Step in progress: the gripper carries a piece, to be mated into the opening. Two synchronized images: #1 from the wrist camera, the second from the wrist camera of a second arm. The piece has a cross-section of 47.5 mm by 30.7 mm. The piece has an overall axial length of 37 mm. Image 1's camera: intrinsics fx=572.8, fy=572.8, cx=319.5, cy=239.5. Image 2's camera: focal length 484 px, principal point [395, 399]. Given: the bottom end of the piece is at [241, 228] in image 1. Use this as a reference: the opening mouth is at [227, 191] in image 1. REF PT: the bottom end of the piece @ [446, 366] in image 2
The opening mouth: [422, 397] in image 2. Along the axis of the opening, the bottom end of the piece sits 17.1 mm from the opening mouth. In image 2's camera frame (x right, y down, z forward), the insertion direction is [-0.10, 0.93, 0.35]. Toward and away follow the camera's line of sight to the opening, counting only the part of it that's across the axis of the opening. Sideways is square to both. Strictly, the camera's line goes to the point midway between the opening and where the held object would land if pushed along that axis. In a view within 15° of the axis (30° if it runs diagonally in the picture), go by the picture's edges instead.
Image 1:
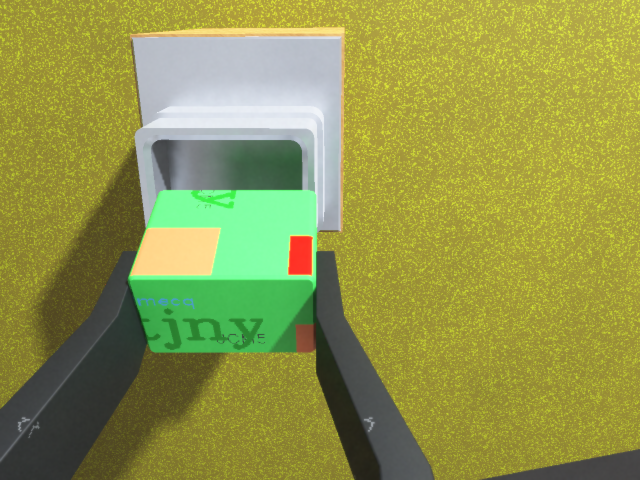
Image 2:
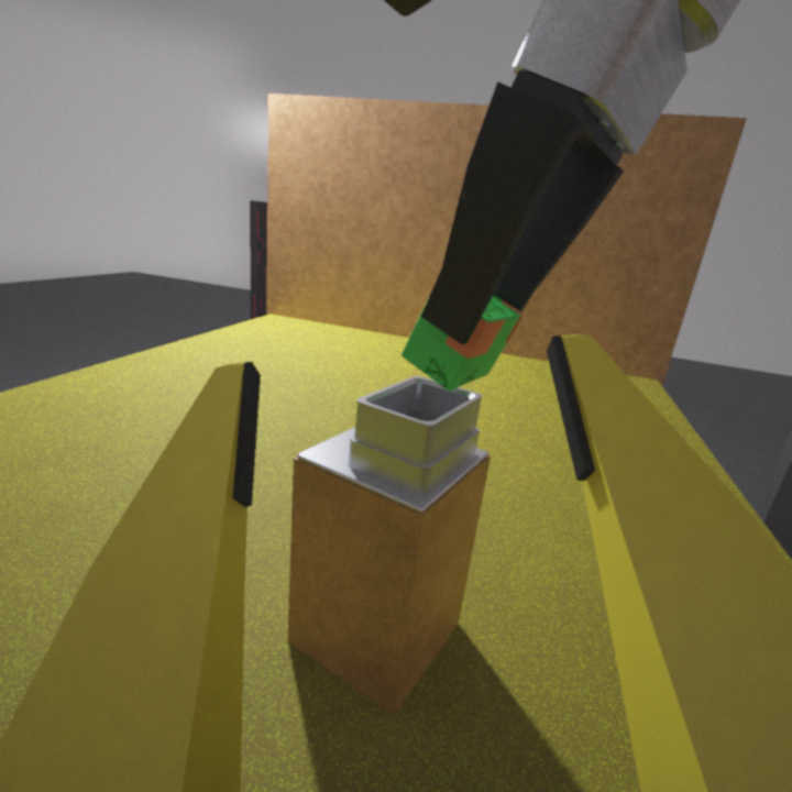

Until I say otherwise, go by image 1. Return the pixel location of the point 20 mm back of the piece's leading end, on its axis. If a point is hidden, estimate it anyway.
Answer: [234, 273]
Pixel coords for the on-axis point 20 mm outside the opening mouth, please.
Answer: [215, 209]
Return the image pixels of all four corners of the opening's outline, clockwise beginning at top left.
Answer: [147, 140], [301, 141], [303, 238], [158, 237]
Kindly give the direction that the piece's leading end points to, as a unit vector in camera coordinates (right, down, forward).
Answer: [0.00, -0.66, 0.75]
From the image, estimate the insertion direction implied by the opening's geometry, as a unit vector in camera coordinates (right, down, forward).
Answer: [0.04, -0.36, 0.93]
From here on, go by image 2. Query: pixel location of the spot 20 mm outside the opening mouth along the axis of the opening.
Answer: [427, 359]
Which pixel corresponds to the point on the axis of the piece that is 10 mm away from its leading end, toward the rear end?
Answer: [455, 349]
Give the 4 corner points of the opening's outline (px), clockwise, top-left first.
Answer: [366, 400], [418, 378], [473, 394], [427, 420]
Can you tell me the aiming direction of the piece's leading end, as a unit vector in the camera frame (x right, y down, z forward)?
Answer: [-0.40, 0.79, 0.46]
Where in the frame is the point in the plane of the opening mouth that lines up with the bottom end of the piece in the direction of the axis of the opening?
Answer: [441, 397]
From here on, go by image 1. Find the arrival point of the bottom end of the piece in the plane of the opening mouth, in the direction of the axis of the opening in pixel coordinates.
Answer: [249, 211]
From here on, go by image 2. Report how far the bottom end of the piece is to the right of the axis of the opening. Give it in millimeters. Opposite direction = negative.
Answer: 9.7
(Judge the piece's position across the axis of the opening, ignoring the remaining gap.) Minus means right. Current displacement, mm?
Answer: -9.7 mm
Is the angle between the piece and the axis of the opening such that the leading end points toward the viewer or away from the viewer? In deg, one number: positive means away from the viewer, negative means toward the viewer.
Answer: 7
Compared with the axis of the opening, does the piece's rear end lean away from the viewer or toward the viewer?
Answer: Toward
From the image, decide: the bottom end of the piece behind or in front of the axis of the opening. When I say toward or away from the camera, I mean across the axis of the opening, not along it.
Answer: Behind
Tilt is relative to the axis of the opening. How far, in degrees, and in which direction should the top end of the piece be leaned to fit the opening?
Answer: 19° to the left
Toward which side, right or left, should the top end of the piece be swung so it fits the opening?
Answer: left
